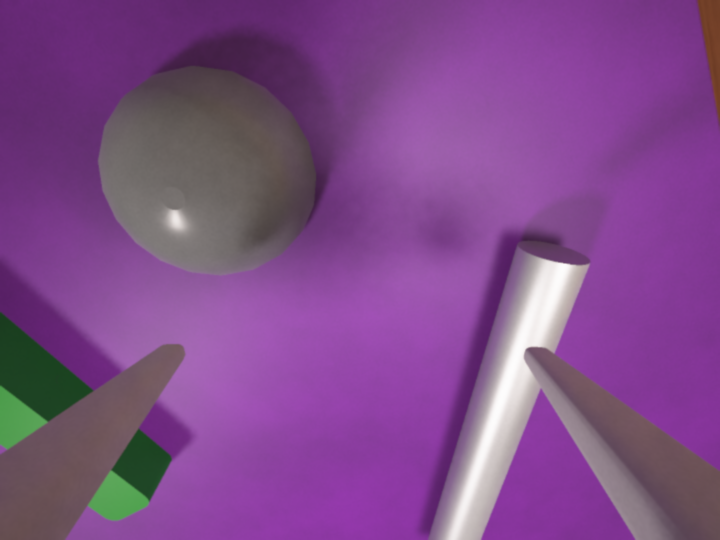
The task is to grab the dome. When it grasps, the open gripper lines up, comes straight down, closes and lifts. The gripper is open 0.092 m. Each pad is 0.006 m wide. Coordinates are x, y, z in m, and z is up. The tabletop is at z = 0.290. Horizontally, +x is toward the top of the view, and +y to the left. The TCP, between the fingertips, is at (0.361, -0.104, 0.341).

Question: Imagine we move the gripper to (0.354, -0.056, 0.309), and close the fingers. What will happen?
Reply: The fingers miss it, and close on air.

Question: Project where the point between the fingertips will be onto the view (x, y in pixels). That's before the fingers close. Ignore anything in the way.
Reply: (223, 316)

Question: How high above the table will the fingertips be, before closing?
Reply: 0.019 m

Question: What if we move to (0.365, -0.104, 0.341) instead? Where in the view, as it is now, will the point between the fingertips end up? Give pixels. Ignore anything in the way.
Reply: (355, 341)

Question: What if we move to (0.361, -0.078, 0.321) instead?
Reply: (274, 314)
